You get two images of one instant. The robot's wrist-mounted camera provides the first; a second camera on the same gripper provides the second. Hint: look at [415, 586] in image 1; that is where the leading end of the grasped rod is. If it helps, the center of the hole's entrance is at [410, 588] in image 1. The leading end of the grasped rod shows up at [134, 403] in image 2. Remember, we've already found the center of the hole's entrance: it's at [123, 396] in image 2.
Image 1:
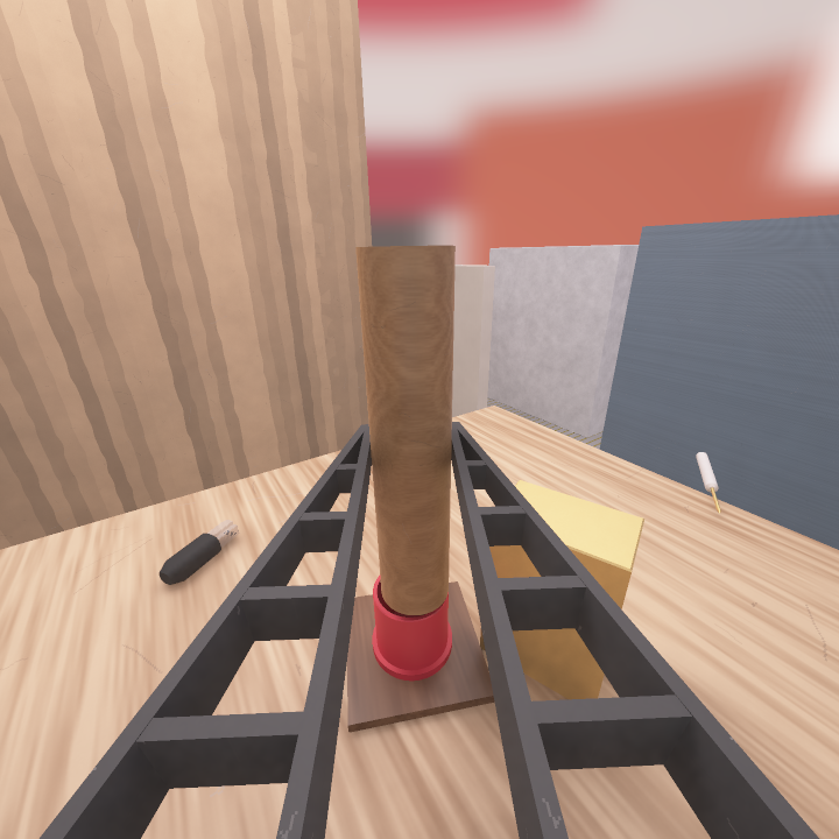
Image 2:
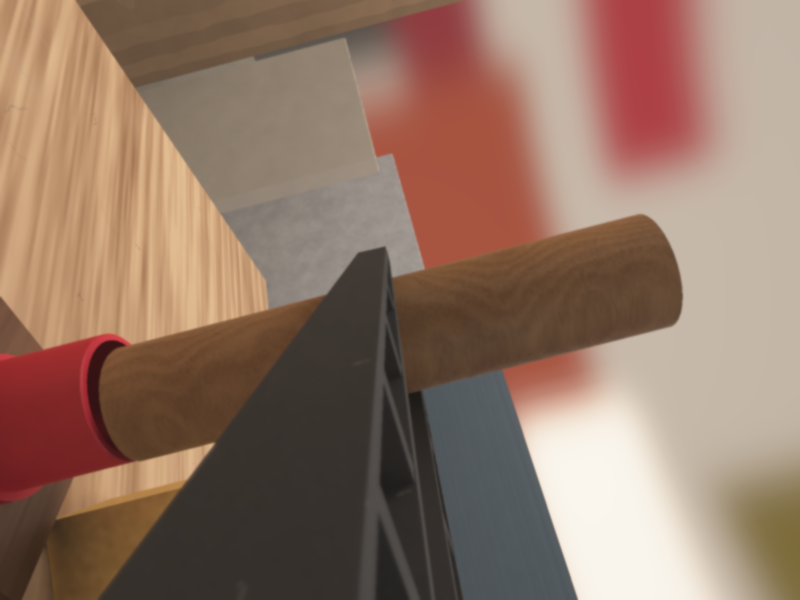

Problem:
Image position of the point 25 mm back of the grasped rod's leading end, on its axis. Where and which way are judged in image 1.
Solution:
[413, 538]

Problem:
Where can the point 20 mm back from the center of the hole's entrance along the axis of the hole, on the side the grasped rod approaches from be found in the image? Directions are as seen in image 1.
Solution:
[409, 551]

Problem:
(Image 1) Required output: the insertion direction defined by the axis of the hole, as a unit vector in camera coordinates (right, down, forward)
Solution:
[0.02, 0.92, 0.40]

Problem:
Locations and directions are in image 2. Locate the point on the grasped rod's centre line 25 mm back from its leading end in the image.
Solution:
[233, 377]

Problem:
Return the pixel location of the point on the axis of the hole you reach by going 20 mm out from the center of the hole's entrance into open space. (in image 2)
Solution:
[202, 376]

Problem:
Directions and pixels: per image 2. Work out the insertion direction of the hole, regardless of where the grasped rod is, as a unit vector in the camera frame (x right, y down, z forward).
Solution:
[-0.97, 0.25, 0.02]

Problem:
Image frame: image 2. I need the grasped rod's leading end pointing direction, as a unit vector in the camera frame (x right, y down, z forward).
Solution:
[-0.97, 0.25, 0.02]

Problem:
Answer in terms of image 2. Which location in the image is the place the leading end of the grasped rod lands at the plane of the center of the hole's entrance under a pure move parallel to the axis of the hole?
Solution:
[125, 405]

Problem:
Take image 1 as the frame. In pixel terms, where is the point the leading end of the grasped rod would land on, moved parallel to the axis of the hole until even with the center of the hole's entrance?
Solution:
[415, 590]

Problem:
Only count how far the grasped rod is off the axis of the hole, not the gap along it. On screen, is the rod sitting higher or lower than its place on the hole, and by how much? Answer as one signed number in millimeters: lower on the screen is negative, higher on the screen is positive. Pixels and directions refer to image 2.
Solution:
-2.3 mm

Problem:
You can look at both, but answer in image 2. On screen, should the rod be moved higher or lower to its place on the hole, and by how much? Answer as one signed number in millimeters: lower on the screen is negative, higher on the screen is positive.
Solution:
+2.3 mm

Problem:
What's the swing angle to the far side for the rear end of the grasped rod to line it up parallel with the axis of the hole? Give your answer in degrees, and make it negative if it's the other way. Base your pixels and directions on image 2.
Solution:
0

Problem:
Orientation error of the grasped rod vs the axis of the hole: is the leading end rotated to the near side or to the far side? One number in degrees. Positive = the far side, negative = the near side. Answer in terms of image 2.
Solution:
0

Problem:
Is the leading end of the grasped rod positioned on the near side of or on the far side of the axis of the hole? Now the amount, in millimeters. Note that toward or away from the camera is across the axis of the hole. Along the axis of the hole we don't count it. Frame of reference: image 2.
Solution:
0.3 mm to the near side
